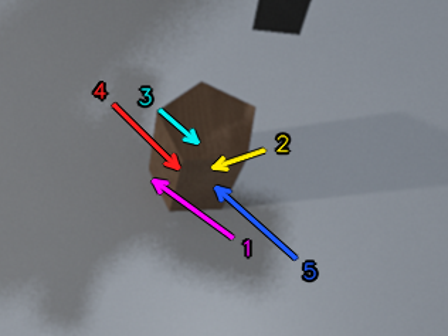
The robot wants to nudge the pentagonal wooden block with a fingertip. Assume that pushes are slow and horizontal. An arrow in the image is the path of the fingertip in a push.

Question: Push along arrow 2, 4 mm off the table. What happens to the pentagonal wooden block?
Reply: It slides along with almost no turn.
